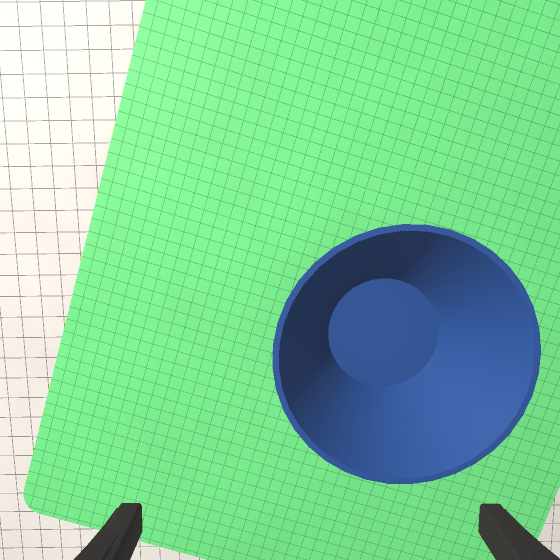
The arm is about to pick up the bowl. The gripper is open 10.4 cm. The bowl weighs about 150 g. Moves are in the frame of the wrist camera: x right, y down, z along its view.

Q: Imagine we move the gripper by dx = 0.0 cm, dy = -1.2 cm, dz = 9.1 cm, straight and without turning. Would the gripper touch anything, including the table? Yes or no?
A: No
